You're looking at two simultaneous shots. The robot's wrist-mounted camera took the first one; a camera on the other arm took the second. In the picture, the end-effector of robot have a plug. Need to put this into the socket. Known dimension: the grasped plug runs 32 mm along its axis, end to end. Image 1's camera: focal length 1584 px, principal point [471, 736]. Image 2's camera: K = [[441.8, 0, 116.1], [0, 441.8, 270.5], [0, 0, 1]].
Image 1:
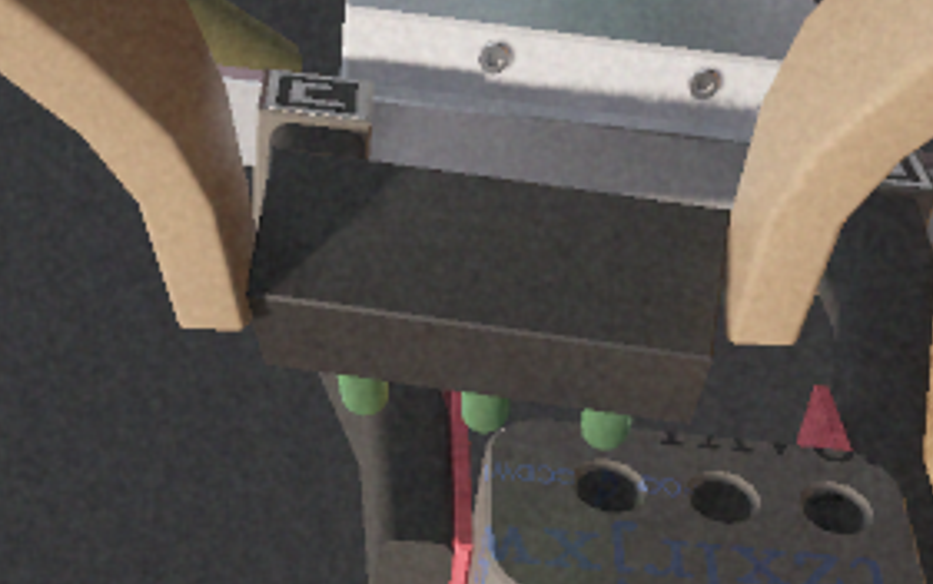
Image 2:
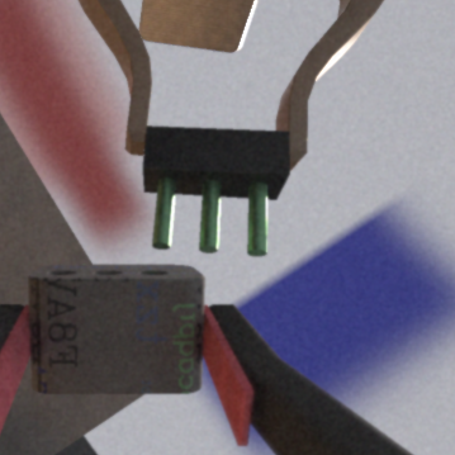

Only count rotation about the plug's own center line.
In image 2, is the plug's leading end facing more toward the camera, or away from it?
toward

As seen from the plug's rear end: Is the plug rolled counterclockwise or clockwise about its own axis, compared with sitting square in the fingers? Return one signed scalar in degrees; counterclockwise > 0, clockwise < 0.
-7

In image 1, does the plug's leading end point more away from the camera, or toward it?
away

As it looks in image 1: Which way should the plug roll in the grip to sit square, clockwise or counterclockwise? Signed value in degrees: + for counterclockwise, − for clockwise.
+7
